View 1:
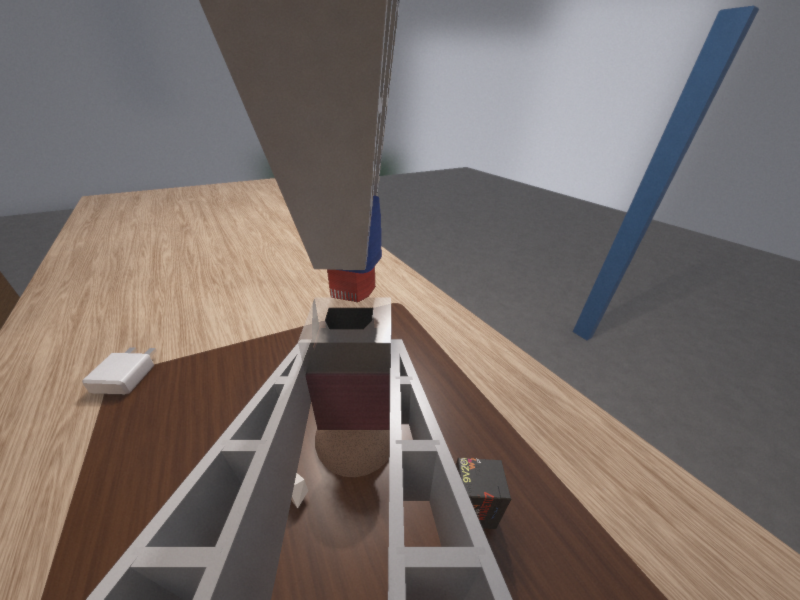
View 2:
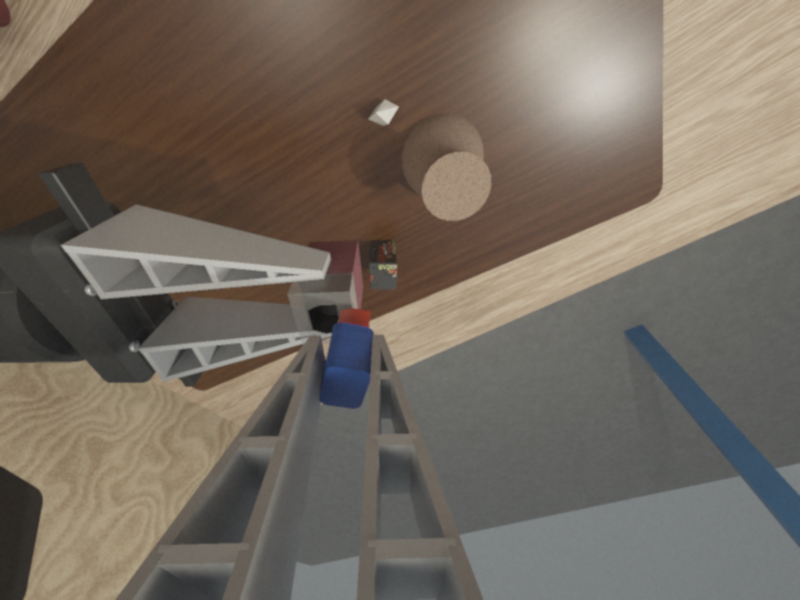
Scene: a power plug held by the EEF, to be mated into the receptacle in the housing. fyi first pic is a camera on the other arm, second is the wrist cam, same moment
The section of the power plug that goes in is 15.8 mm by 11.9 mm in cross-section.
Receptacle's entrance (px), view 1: [348, 317]
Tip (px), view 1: [350, 292]
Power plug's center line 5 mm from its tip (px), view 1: [349, 280]
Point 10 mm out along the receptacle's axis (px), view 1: [346, 293]
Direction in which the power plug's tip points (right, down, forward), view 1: [0.00, 0.83, 0.56]
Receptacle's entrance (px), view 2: [324, 319]
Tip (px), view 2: [352, 321]
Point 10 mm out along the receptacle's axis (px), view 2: [320, 335]
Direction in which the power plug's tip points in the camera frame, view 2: [-0.02, -0.60, 0.80]
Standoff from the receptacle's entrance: 2.7 mm
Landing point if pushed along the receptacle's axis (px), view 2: [353, 317]
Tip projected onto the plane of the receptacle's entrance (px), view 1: [351, 297]
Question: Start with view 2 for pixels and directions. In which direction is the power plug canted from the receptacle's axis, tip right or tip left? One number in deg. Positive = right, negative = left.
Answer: 0
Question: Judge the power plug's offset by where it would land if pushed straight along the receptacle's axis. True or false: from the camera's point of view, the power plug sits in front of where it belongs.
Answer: True
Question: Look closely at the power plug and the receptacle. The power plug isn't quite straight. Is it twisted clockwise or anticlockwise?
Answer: clockwise
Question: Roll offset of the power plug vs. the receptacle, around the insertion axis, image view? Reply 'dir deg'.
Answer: cw 17
